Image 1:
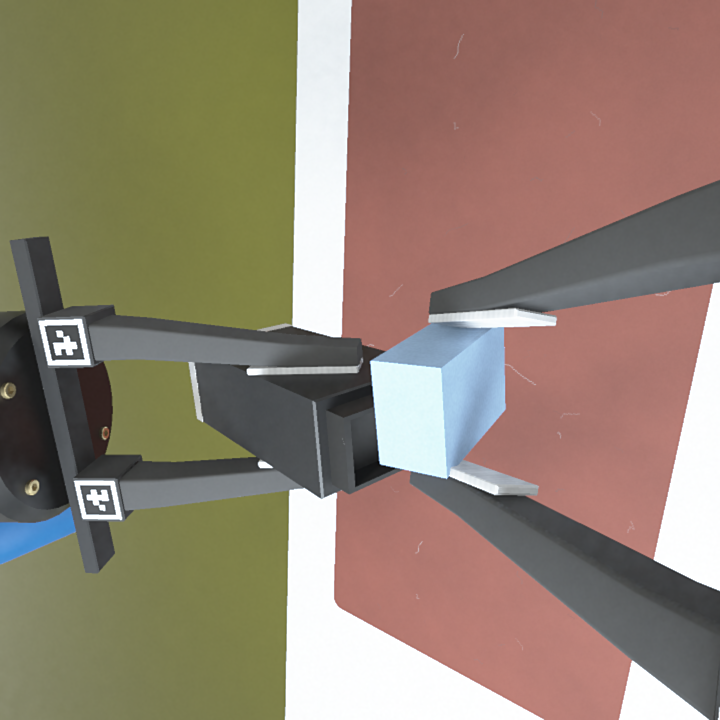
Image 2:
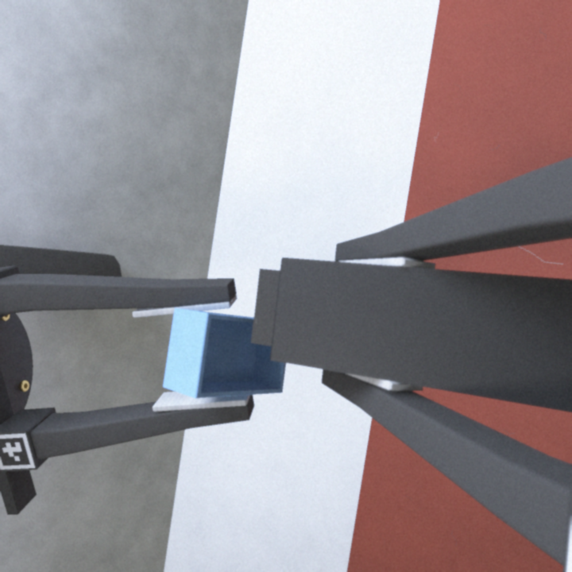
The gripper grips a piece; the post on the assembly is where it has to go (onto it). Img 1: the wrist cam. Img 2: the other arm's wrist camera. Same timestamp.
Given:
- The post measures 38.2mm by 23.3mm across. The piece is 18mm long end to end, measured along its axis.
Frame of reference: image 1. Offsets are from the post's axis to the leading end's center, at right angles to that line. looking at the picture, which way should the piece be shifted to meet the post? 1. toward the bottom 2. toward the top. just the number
1
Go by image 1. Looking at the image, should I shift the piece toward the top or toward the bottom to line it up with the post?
Shift it toward the bottom of the image.
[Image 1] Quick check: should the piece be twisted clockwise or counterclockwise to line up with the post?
clockwise
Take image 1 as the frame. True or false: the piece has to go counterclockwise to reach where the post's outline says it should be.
False.
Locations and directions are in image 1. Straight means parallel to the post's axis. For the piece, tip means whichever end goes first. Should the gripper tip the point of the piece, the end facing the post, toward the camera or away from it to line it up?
Away from it
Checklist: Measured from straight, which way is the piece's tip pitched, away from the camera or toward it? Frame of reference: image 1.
The tip is pitched 16° toward the camera.
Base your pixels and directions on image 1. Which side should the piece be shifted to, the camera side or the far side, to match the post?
The far side, 10.6 mm.
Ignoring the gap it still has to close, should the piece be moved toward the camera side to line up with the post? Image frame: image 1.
No
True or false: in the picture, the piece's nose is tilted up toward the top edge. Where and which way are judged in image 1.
False
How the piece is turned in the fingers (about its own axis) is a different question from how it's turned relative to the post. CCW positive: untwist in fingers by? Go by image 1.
-22°
